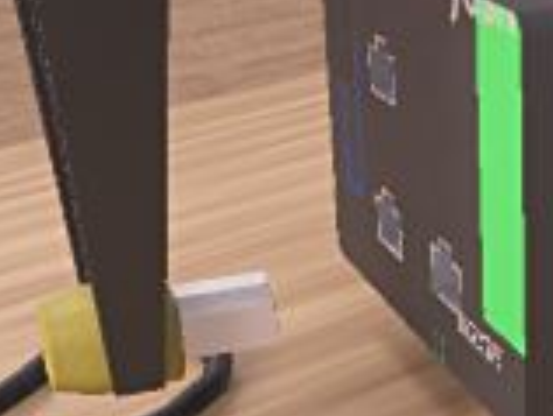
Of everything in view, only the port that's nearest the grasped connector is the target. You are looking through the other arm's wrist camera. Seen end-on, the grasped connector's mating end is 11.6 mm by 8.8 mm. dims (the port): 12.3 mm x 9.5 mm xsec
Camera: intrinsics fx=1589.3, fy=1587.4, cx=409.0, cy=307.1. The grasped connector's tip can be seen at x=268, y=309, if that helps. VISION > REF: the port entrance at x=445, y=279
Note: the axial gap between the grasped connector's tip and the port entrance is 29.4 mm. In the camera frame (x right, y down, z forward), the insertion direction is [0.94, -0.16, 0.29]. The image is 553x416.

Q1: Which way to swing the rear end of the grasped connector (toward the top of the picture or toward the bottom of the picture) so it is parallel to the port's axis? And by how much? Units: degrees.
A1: 0 degrees

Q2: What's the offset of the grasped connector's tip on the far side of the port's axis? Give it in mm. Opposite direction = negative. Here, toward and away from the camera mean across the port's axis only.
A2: 0

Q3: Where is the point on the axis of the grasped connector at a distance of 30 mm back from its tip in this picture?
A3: x=74, y=342

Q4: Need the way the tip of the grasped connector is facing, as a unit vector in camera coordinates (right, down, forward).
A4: [0.94, -0.16, 0.30]

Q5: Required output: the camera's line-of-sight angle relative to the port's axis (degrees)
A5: 72 degrees

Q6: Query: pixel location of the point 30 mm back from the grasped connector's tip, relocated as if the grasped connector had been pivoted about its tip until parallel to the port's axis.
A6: x=73, y=342

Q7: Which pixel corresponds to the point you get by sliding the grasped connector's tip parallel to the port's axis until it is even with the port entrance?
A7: x=446, y=279

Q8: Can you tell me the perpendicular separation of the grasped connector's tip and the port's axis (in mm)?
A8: 0 mm

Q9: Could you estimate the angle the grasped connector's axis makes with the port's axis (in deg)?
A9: 0 degrees
